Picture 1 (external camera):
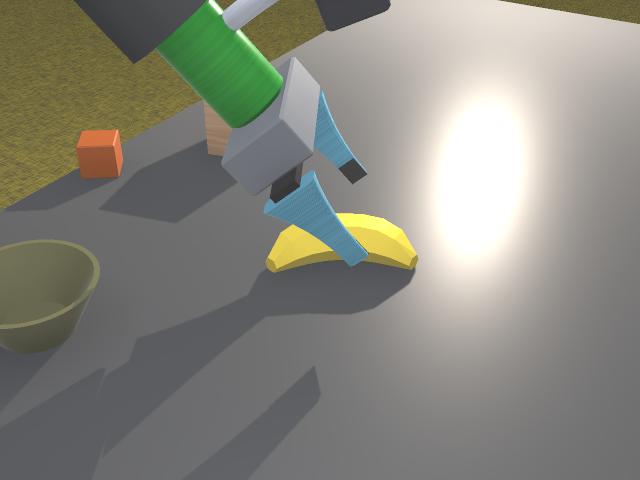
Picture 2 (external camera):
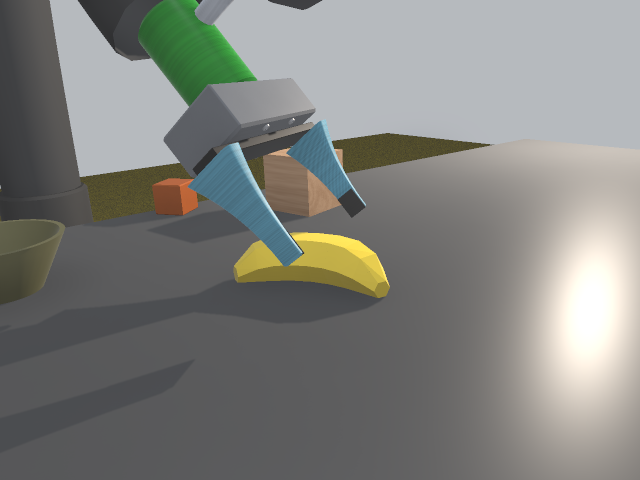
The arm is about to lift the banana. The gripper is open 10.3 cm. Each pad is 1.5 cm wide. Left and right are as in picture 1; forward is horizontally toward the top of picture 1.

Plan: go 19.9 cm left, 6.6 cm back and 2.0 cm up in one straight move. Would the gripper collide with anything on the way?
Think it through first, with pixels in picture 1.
Path of the gripper's tip: [360, 215] to [42, 244]
Height above the table: 3.3 cm to 5.3 cm
Nothing is in the way.
Answer: No
